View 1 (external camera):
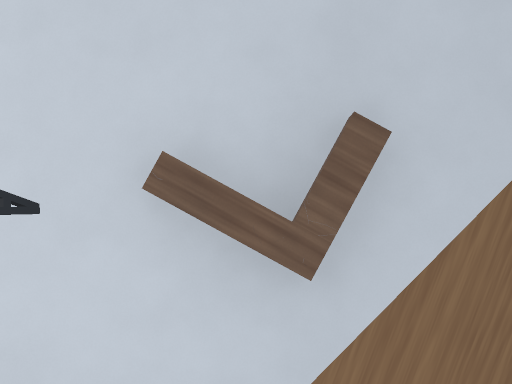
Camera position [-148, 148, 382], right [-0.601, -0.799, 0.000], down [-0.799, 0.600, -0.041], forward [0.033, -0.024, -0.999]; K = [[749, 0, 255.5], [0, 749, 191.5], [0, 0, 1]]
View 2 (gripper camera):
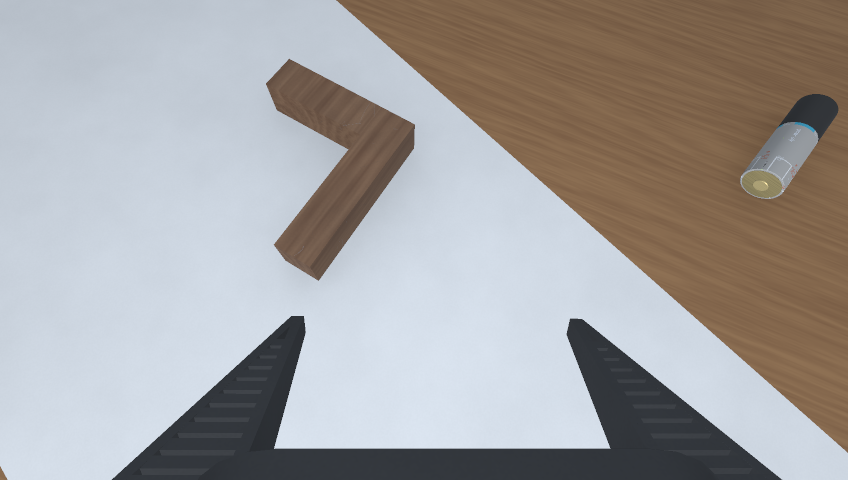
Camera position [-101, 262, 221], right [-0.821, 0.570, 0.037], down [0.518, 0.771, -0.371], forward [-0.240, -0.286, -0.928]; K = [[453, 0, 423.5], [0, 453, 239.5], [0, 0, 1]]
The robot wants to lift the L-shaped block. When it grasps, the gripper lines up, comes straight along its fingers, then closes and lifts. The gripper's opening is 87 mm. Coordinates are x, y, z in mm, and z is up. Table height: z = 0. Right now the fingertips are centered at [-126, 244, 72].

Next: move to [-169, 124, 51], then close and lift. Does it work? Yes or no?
No

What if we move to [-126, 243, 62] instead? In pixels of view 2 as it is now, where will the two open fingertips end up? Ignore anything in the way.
[309, 327] and [556, 329]

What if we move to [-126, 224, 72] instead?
[276, 276] and [530, 279]

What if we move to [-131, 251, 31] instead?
[345, 353] and [555, 354]

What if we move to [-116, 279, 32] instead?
[349, 436] and [574, 437]
